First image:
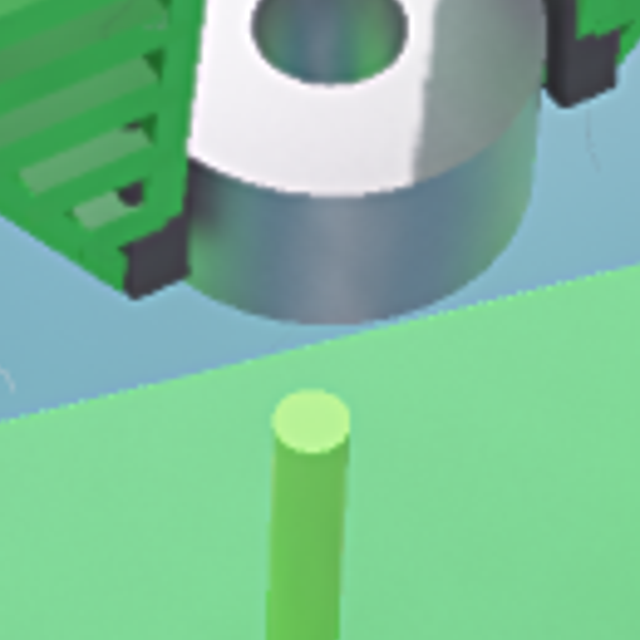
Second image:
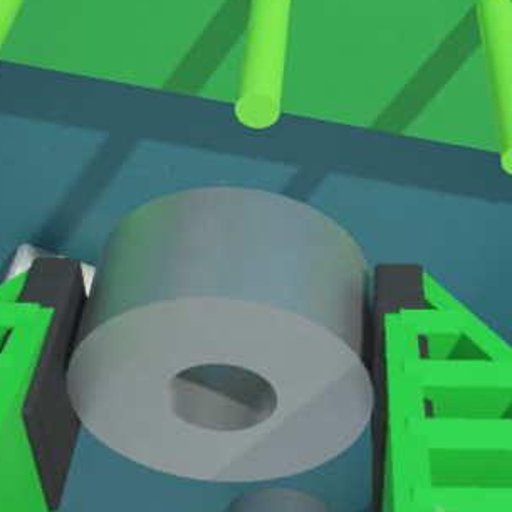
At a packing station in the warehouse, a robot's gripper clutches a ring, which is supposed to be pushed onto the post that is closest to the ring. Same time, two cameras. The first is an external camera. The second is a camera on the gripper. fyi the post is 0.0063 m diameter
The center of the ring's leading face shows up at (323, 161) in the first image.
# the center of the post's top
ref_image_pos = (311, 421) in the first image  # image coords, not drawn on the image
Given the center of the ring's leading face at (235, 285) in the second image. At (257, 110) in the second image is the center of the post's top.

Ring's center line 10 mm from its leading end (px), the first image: (327, 76)
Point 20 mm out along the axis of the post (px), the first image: (319, 267)
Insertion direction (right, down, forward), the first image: [-0.01, 0.62, 0.78]
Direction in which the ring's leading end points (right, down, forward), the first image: [-0.01, 0.62, 0.78]
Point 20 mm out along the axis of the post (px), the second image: (244, 209)
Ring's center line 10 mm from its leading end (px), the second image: (226, 355)
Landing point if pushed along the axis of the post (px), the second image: (257, 110)
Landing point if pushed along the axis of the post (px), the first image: (311, 420)
